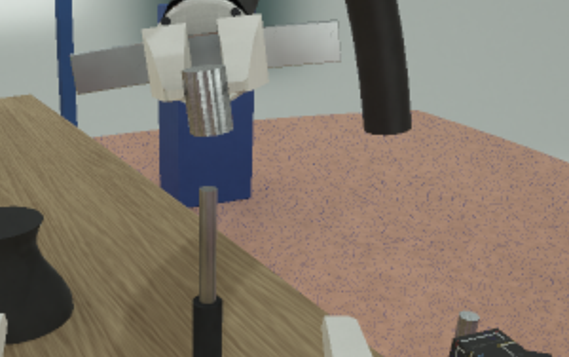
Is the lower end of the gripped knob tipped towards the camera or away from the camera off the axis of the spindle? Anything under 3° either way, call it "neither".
neither
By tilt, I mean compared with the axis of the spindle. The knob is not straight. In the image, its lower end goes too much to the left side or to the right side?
right
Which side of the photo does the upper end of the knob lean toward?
The left.
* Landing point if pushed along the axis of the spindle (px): (211, 190)
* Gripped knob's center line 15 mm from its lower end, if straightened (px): (212, 88)
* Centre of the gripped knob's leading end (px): (211, 130)
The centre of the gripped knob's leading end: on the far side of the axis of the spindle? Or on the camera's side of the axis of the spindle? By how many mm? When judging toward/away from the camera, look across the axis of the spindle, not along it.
1.6 mm to the camera's side
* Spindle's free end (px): (208, 188)
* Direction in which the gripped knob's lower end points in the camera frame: [0.13, 0.87, 0.47]
